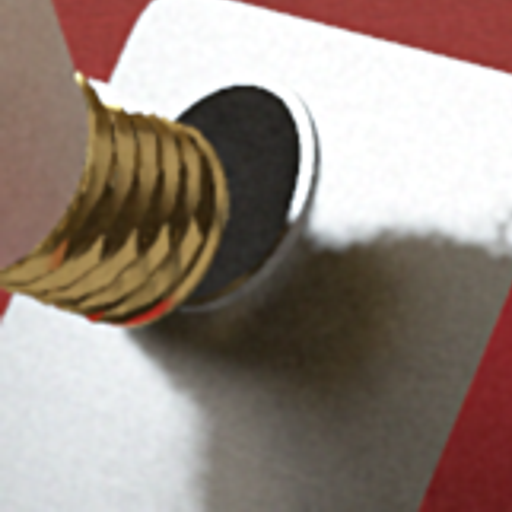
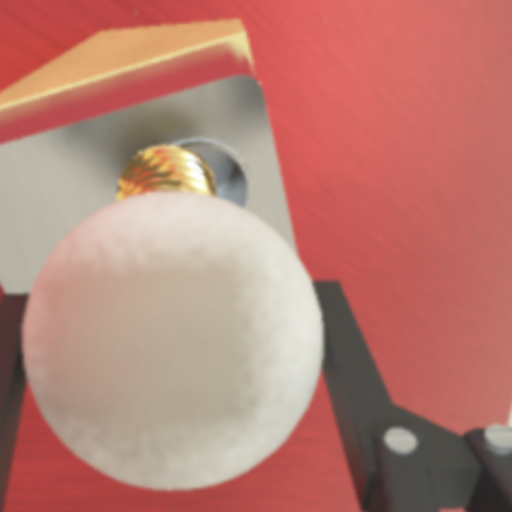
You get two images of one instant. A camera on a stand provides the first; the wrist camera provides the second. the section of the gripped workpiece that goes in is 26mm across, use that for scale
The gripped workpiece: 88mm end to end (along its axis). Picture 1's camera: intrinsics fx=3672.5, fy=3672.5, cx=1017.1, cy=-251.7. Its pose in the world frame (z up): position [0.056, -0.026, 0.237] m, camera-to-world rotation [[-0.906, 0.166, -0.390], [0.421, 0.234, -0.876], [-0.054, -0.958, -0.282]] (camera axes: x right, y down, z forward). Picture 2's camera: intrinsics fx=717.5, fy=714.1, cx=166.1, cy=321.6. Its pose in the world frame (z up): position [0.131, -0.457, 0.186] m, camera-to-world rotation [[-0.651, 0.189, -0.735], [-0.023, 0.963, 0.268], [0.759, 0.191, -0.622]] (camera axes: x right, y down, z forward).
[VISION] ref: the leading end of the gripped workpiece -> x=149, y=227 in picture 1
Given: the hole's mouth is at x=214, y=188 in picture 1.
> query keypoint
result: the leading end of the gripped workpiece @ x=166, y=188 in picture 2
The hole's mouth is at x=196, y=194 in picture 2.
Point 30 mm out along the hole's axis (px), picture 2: x=205, y=251
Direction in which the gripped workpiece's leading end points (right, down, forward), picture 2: [-0.02, -0.64, 0.77]
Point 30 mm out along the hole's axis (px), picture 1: x=37, y=101
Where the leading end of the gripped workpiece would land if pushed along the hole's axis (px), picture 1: x=163, y=234
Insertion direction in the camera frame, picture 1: [0.51, 0.42, 0.75]

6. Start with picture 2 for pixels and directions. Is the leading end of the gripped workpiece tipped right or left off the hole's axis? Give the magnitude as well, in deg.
Right, 1.3°
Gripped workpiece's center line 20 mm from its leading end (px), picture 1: x=35, y=179

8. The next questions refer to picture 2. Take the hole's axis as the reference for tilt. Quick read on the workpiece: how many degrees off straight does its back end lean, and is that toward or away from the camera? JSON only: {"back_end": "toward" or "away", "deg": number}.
{"back_end": "away", "deg": 3.7}

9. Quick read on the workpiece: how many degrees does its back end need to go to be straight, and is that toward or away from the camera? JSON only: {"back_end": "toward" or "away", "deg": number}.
{"back_end": "toward", "deg": 3.7}

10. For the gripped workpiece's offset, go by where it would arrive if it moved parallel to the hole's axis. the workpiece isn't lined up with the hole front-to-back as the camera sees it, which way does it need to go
back, away from the camera

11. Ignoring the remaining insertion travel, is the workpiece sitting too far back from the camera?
No.
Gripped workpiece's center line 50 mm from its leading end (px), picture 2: x=171, y=309
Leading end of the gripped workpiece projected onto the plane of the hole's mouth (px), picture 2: x=165, y=184
